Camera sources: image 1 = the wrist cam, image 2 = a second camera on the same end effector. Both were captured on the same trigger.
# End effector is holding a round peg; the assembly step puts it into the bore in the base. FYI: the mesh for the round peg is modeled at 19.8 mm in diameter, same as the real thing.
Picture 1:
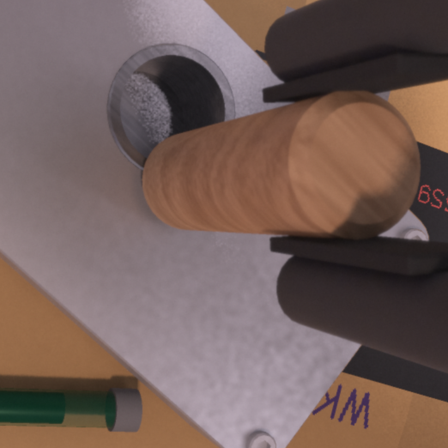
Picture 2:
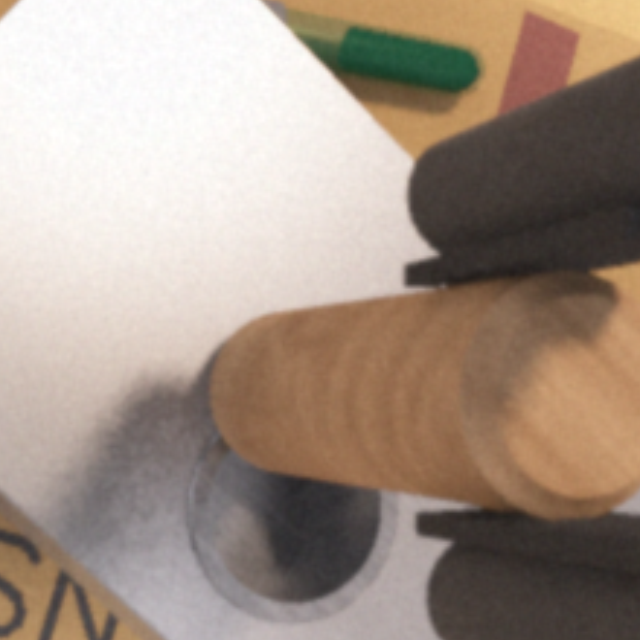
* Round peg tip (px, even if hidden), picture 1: (184, 181)
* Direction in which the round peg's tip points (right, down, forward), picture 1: [-0.27, 0.07, 0.96]
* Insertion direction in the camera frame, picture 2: [-0.27, 0.04, 0.96]
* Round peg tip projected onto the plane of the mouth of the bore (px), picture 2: (279, 391)
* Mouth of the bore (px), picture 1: (173, 110)
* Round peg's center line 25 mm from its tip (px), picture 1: (235, 176)
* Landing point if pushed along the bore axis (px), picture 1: (184, 181)
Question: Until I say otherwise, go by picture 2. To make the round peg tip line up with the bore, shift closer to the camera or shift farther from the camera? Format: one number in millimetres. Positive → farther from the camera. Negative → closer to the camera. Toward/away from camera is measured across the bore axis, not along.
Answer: 3
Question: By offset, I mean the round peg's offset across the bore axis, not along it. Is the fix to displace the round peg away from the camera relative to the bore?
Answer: Yes
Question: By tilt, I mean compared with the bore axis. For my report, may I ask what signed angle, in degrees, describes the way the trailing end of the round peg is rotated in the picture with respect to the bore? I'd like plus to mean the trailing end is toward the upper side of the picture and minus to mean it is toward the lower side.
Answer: -2°
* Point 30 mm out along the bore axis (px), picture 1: (235, 94)
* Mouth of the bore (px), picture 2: (296, 510)
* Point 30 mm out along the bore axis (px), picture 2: (407, 527)
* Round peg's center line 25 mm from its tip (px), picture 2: (367, 392)
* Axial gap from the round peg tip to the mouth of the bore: 0 mm
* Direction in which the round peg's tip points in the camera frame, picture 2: [-0.27, 0.00, 0.96]
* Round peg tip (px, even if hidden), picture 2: (280, 391)
